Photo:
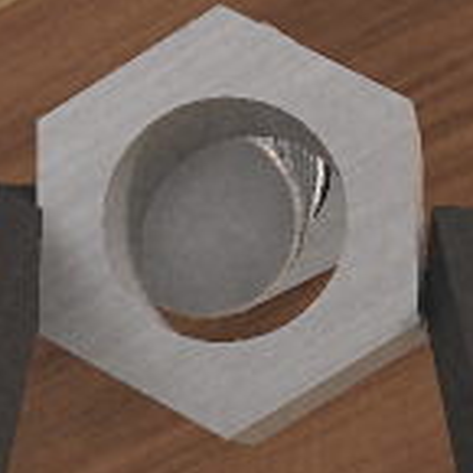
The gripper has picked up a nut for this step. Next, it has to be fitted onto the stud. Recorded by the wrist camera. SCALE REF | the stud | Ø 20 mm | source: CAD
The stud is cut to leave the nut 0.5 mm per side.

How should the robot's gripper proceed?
Tilt the nut's back end 4° right and 15° down in the image, pivoting on its leading end. Move the nut 5 mm left and 2 mm up in the image. Then push it straight on.
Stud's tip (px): (202, 221)
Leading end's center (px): (250, 246)
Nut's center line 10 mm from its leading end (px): (235, 230)
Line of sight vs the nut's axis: 11°
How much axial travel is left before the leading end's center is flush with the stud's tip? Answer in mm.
Hard to tell when looking along the axis: probably 3 to 22 mm. A look from the side would help.
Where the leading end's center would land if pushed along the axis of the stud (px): (255, 237)
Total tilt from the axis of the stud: 16°
